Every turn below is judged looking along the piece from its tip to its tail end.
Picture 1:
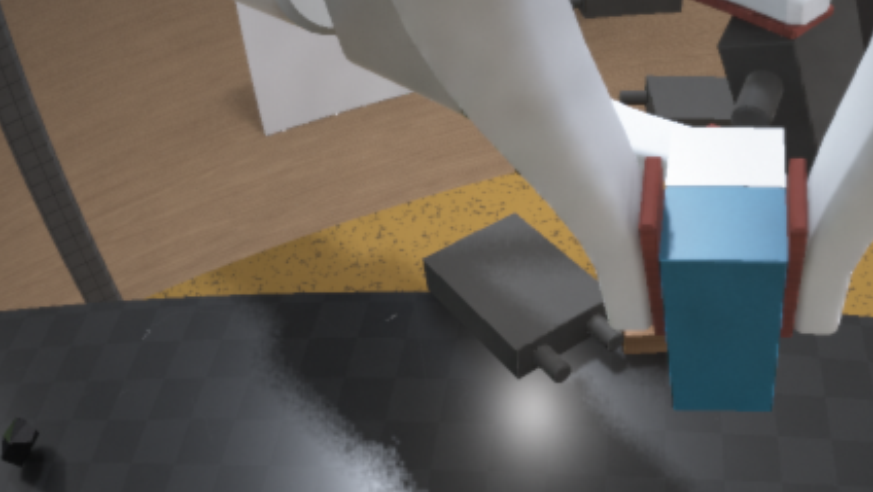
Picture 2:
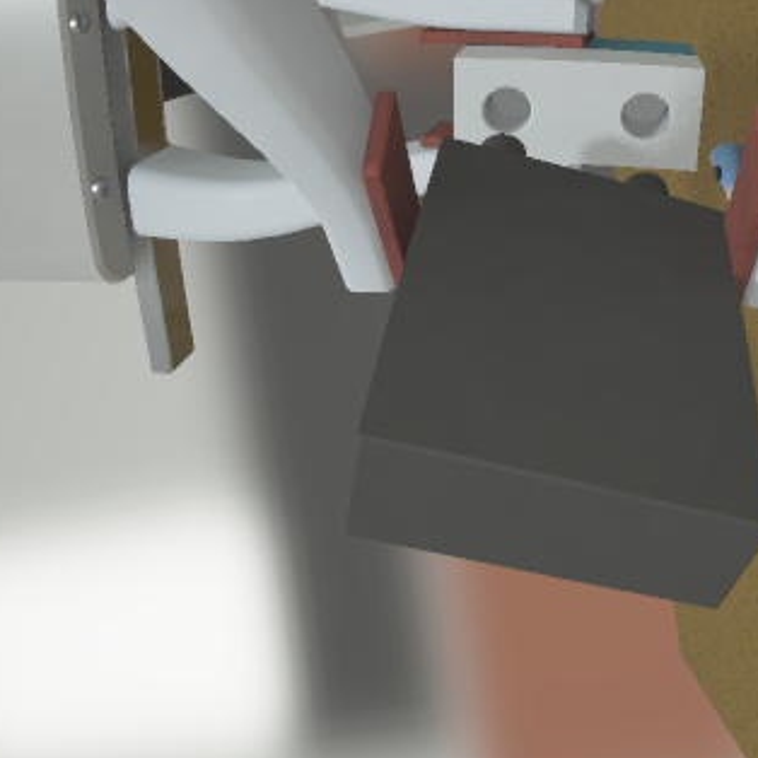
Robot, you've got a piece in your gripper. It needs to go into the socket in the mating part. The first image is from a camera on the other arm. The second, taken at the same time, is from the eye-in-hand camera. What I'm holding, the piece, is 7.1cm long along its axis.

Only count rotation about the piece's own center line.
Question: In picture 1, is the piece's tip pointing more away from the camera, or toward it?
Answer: toward
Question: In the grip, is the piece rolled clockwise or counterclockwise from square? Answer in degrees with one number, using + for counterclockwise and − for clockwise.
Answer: 15
